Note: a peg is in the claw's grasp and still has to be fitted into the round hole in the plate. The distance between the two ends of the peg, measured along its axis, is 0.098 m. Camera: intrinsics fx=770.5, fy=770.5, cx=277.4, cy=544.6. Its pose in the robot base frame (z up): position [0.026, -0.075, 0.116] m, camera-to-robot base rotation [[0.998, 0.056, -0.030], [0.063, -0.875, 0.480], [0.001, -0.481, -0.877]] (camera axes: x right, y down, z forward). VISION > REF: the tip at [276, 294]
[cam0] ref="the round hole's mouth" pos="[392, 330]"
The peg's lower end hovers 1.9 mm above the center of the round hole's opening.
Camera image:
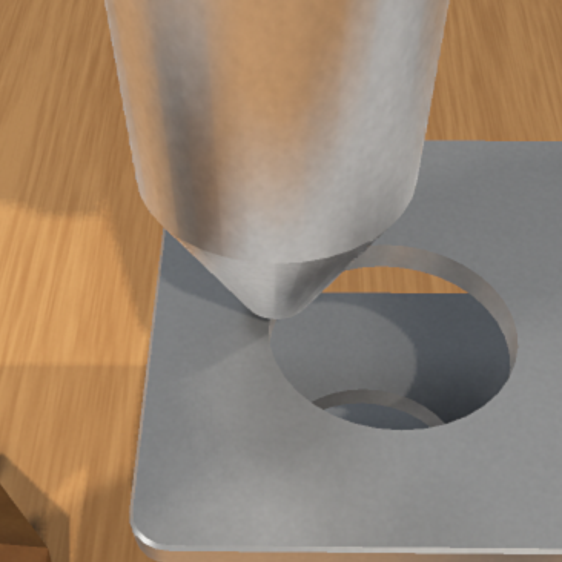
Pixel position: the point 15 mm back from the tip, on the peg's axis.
[276, 174]
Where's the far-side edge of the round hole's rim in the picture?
[395, 245]
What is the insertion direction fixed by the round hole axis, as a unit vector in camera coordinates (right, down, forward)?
[0.00, 0.48, 0.88]
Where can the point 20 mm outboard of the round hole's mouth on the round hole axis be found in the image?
[421, 169]
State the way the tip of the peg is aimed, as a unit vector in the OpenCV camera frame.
[0.00, 0.48, 0.88]
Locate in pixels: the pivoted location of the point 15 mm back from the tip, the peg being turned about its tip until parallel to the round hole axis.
[276, 174]
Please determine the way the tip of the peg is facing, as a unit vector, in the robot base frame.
[0.00, 0.00, -1.00]
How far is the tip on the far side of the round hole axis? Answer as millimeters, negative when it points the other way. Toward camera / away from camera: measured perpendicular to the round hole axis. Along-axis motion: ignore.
2.3
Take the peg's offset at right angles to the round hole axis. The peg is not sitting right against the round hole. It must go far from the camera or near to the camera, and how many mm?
Near to the camera, by 2.3 mm.
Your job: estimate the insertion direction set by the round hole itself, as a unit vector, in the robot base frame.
[0.00, 0.00, -1.00]
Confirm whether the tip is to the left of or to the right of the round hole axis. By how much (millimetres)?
13.4 mm left
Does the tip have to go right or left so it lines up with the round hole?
Right
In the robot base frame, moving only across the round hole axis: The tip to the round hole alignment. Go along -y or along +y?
-y
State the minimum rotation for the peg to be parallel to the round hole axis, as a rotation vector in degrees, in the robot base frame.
[0, 0, 0]
